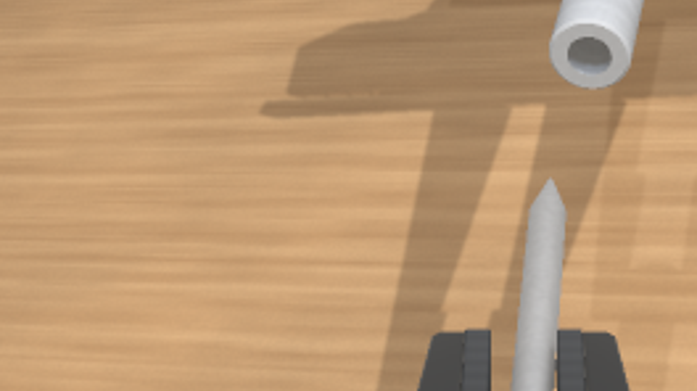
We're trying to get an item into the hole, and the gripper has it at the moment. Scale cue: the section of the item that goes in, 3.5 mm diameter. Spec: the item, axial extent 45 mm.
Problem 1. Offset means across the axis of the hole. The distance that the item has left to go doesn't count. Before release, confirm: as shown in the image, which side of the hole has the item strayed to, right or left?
Left

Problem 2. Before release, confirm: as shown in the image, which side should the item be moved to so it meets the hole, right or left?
Right

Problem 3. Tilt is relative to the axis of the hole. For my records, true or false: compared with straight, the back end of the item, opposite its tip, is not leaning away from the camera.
True

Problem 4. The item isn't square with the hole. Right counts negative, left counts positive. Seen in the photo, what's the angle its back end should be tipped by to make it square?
5°

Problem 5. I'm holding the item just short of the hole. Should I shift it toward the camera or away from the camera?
I should shift it toward the camera.
